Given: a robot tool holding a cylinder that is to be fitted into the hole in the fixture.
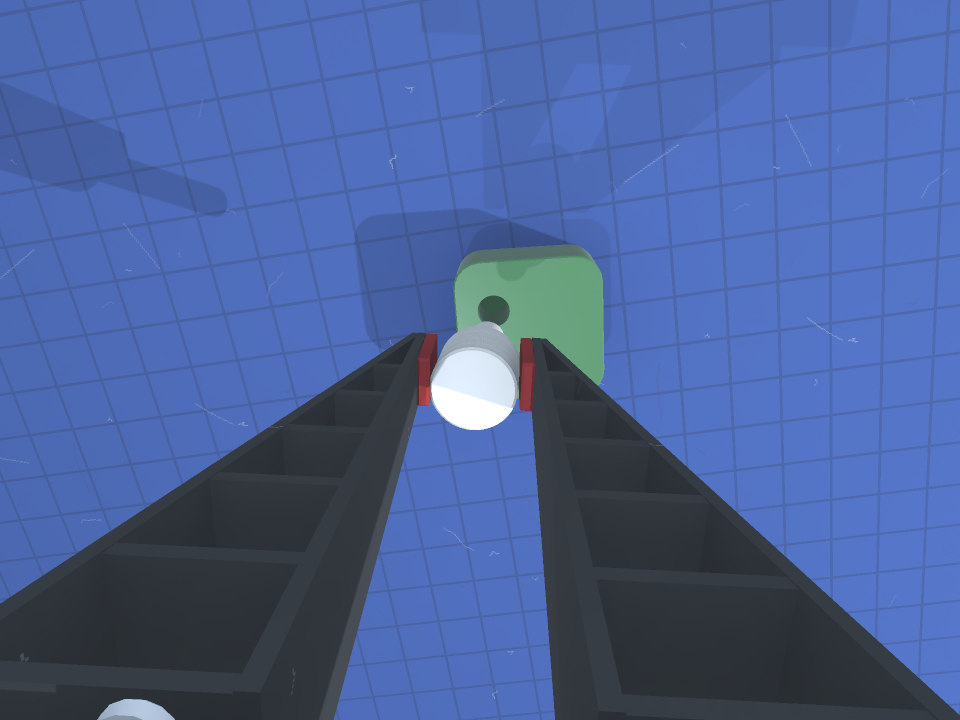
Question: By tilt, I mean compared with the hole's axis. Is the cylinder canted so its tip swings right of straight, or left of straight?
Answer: Right
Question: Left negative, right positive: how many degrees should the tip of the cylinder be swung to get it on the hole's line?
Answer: -3°
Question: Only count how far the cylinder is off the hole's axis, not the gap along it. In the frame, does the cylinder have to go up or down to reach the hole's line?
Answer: It has to go down in the frame.
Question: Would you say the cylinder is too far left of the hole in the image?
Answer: Yes
